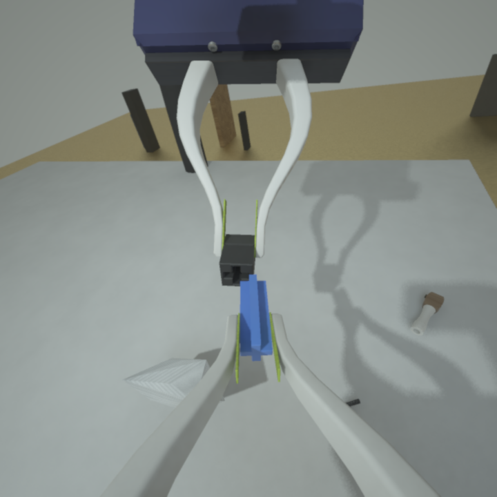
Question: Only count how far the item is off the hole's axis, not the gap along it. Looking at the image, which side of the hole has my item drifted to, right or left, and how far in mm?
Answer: Right, 9.0 mm
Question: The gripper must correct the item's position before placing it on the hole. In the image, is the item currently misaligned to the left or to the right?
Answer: To the right
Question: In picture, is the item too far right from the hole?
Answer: Yes
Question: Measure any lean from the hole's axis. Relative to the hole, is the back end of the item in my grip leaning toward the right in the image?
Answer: Yes
